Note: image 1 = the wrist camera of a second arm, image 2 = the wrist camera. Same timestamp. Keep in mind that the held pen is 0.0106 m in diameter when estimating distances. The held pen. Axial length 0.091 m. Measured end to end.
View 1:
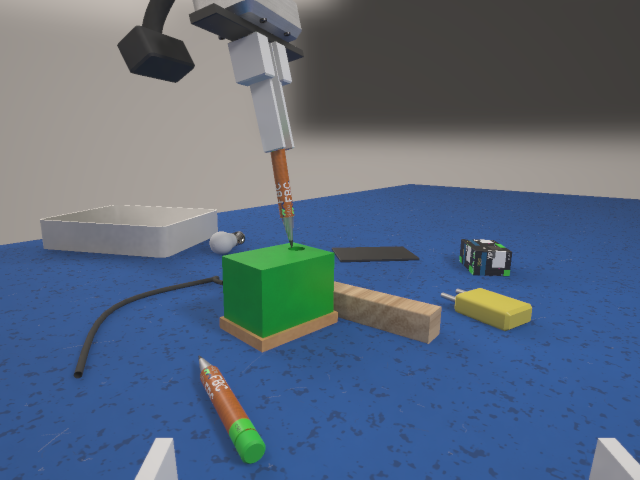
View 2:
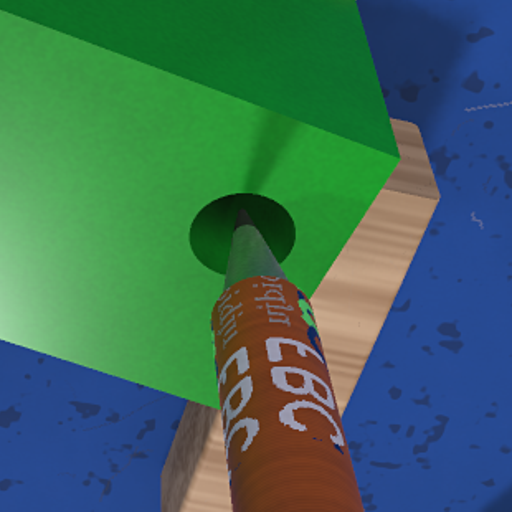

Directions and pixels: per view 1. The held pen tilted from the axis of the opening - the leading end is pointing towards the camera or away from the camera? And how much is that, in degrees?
Towards, 5 degrees
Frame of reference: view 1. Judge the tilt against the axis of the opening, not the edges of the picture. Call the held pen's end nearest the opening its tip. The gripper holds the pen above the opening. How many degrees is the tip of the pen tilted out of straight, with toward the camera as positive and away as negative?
+5°
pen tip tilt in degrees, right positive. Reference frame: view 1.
8
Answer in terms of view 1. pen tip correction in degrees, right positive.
-8
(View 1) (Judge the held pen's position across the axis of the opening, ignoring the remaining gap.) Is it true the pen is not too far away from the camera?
No
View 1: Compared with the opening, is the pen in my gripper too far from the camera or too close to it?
It's too far from the camera.
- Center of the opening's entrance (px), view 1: (296, 248)
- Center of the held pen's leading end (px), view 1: (291, 247)
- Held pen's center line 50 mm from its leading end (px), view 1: (281, 180)
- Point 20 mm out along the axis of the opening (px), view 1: (296, 221)
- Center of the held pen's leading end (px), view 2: (242, 213)
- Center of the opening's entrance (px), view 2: (242, 235)
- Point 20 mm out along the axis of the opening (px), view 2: (254, 354)
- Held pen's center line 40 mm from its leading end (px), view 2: (281, 423)
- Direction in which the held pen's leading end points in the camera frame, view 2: [-0.01, -0.34, 0.94]
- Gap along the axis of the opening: 0 mm
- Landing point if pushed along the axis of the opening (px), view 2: (241, 211)
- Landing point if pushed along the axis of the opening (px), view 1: (291, 248)
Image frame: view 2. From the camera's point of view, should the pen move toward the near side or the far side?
Toward the far side.
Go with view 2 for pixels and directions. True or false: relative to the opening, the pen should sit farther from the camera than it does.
True
